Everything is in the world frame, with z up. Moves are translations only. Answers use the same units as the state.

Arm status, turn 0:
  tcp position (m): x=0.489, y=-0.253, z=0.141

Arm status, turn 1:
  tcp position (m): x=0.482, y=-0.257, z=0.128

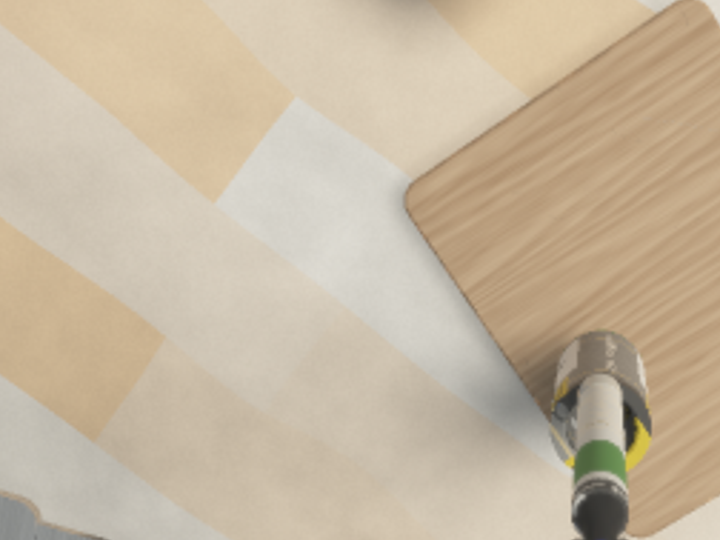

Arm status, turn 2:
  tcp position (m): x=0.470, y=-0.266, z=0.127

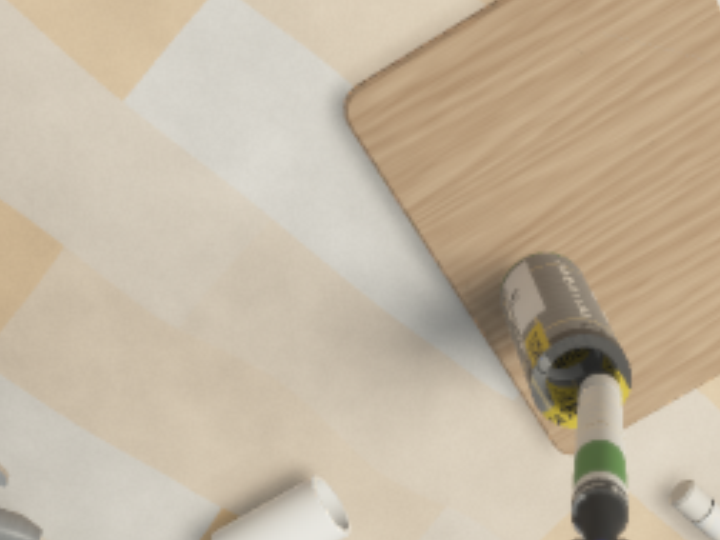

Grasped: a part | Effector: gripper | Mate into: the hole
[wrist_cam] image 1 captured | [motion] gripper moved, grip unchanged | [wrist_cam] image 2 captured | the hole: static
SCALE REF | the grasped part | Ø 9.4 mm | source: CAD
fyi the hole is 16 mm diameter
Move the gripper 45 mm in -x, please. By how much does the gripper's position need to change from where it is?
x=-0.045, y=0.000, z=0.000
